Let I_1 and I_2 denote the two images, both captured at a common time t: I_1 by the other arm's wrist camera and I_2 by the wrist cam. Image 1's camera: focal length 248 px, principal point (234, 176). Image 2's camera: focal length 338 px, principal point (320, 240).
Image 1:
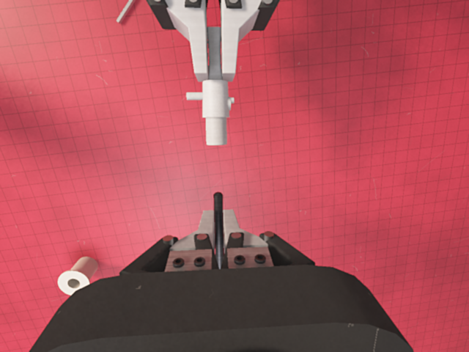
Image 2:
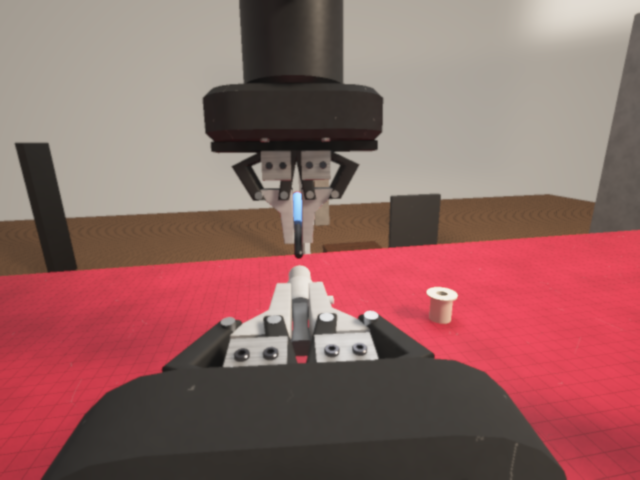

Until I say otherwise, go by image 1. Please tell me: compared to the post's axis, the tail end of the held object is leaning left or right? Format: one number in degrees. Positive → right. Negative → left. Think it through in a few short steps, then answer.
Leading end at (216, 144)
50 mm back along its center line: (214, 46)
If it were straight, that would be at (214, 46)
The difference has a component of 0.0 px left
At about 1.96 px/mm, that's 0.0 / 1.96 = 0.0 mm
Its tail end leans asin(0.0 / 50) = 0° that way
Final answer: 0

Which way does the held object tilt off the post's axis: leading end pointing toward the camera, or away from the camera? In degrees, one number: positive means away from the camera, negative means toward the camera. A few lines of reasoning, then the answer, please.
Leading end at (216, 144)
50 mm back along its center line: (214, 46)
If it were straight, that would be at (214, 46)
The difference has a component of 0.0 px away from the camera
At about 0.62 px/mm, that's 0.0 / 0.62 = 0.0 mm
Its tail end leans asin(0.0 / 50) = 0° that way
Final answer: 0

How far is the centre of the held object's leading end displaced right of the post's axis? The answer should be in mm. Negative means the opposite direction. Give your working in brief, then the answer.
Leading end at (216, 144), post at (218, 192)
Gap along the axis ≈ 27.7 mm
Pushed straight on, it lands at (218, 193)
Its miss has a component of 0.0 px right
Scale that way ≈ 1.74 px/mm
Offset = 0.0 / 1.74 = 0.0 mm
Final answer: 0.0
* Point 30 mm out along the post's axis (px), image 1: (216, 140)
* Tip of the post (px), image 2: (298, 255)
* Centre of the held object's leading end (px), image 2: (299, 275)
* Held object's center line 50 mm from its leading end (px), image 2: (301, 335)
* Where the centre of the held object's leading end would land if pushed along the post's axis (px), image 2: (298, 253)
